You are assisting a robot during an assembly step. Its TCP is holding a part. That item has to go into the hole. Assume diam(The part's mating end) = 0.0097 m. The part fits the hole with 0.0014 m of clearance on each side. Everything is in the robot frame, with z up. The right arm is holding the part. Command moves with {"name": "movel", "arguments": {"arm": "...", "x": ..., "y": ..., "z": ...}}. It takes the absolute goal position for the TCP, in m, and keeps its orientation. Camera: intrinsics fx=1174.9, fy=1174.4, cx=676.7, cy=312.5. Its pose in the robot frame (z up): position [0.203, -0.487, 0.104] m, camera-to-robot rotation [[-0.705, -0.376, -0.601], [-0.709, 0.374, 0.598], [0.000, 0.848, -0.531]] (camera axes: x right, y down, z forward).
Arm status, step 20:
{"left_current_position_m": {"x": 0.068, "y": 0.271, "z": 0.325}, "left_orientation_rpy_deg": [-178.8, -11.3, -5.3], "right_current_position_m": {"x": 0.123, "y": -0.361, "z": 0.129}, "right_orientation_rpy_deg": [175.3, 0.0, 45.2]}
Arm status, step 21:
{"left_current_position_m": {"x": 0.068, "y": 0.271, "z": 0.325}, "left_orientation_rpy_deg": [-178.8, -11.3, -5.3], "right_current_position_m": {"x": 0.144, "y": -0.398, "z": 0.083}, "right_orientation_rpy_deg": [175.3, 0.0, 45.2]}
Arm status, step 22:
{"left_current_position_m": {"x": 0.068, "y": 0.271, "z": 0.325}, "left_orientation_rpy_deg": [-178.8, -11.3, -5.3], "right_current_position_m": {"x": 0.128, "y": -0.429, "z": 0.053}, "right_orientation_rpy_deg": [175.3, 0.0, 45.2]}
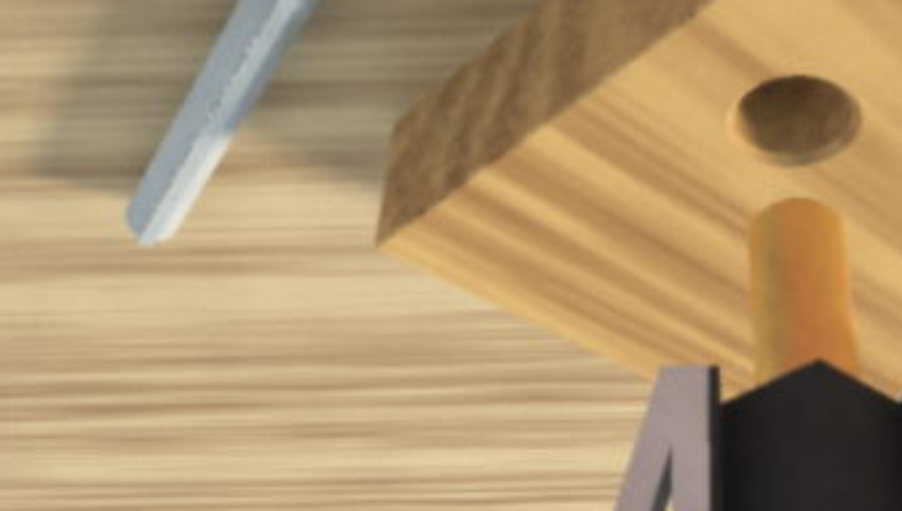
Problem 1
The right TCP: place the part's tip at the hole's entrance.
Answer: {"name": "movel", "arguments": {"arm": "right", "x": 0.128, "y": -0.429, "z": 0.040}}
